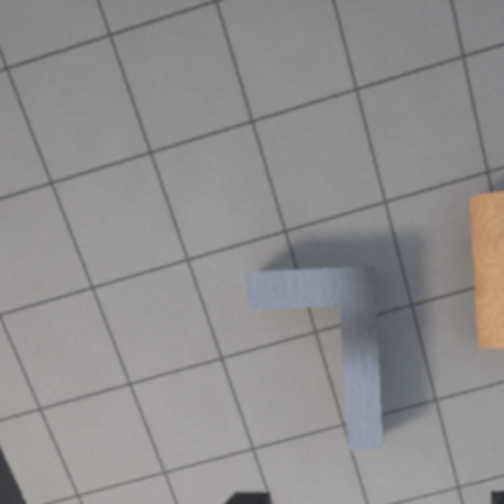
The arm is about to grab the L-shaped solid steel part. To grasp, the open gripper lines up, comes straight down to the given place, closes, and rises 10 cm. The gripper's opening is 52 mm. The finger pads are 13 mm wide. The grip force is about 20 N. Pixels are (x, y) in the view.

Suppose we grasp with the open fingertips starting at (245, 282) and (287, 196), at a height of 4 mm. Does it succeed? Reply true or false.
false
